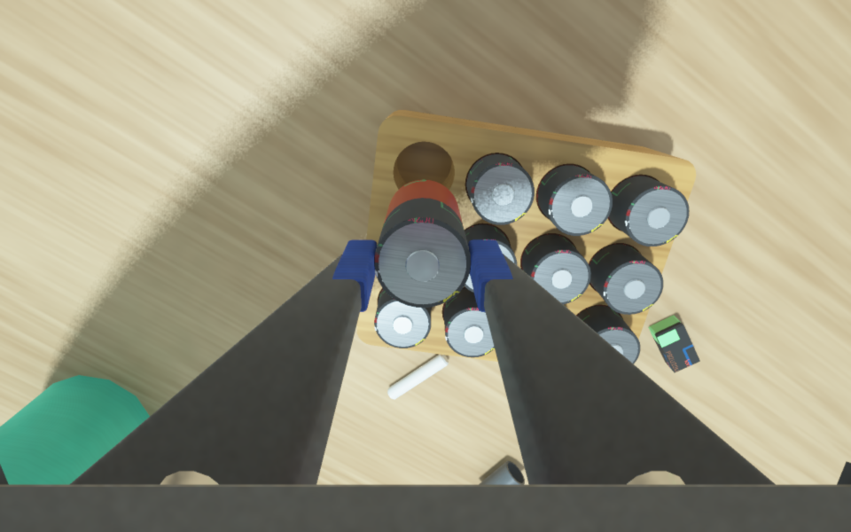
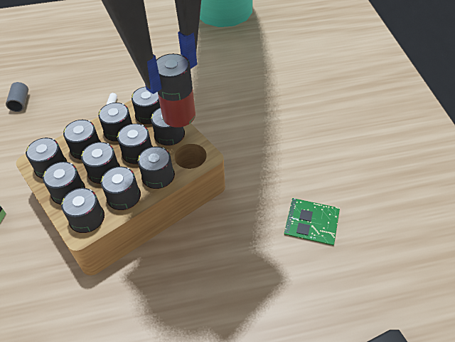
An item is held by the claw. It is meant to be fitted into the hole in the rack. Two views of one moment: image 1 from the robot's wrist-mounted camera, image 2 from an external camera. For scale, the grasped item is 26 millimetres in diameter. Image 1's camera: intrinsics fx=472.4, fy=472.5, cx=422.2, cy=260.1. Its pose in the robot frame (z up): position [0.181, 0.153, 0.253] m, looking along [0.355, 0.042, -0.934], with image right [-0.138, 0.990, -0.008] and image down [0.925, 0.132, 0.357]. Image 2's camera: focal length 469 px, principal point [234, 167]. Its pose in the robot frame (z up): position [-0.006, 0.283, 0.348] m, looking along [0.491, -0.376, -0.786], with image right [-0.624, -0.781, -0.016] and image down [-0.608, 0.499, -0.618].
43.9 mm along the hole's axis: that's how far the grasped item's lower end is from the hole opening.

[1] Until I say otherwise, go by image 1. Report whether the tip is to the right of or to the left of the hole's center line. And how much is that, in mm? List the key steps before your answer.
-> Tip at [423, 214], hole at [423, 173]
Gap along the axis ≈ 43.9 mm
Pushed straight in, it lands at [424, 188]
Its miss has a component of 0.4 px to the right
Scale that way ≈ 2.22 px/mm
Offset = 0.4 / 2.22 = 0.2 mm
=> Right, 0.2 mm

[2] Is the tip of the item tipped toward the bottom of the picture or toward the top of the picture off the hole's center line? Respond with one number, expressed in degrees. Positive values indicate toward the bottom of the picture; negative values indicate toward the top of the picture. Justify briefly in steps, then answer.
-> Tip at [423, 214]
50 mm back along its center line: [422, 264]
If it were straight, that would be at [422, 264]
The difference has a component of 0.0 px toward the bottom of the picture
At about 3.49 px/mm, that's 0.0 / 3.49 = 0.0 mm
Its rear end leans asin(0.0 / 50) = 0° that way
=> 0

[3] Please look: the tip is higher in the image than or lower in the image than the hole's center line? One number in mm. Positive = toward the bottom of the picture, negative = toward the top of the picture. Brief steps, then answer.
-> Tip at [423, 214], hole at [423, 173]
Gap along the axis ≈ 43.9 mm
Pushed straight in, it lands at [424, 188]
Its miss has a component of 15.8 px toward the bottom of the picture
Scale that way ≈ 2.21 px/mm
Offset = 15.8 / 2.21 = 7.1 mm
=> 7.1

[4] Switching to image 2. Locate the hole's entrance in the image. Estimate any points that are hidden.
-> [190, 156]

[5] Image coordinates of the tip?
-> [179, 115]

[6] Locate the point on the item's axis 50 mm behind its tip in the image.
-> [171, 64]

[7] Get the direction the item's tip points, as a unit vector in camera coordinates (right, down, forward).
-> [0.02, 0.62, 0.79]

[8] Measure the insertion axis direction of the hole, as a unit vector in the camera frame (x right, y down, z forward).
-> [0.02, 0.62, 0.79]

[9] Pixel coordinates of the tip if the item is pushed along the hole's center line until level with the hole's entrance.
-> [184, 151]

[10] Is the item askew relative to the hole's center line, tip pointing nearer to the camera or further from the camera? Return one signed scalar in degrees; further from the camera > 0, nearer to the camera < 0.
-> 0
